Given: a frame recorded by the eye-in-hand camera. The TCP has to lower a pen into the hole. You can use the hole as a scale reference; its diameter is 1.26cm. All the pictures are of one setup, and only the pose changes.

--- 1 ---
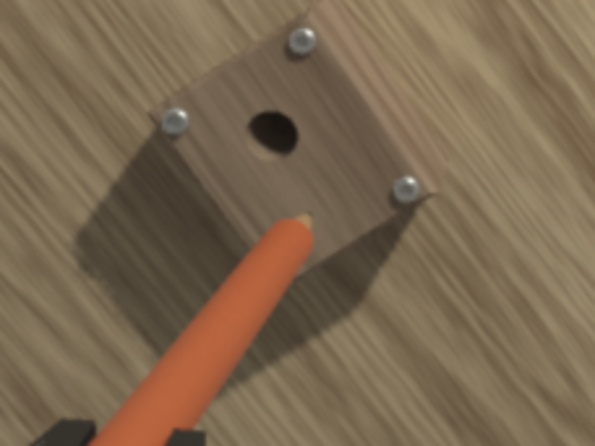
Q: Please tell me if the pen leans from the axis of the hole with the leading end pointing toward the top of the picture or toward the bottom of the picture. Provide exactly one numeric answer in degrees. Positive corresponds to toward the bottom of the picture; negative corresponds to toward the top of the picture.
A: +2
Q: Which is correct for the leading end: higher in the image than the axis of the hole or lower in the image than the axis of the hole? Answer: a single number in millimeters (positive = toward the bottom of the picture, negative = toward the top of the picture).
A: +16.2
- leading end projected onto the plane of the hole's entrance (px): x=319, y=199

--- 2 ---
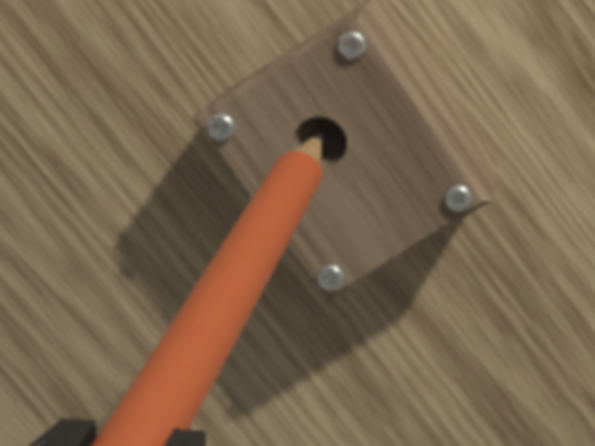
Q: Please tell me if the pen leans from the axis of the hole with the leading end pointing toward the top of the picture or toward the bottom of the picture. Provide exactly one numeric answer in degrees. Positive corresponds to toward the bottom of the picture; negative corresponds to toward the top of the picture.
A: -8
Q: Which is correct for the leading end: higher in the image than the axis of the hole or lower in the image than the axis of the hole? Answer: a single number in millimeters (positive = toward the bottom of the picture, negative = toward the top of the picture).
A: -2.1
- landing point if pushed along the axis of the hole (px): x=321, y=133

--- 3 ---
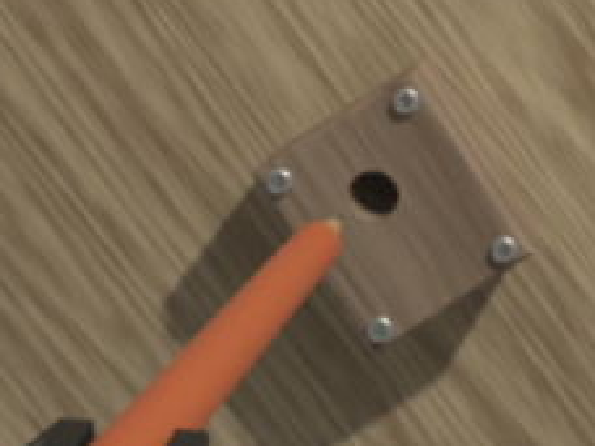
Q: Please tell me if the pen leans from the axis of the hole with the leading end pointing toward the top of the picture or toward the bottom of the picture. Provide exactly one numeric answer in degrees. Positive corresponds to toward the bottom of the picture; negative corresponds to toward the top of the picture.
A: -2
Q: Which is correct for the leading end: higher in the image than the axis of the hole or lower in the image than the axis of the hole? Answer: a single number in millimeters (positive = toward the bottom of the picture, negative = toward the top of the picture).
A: +2.8
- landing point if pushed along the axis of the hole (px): x=347, y=207
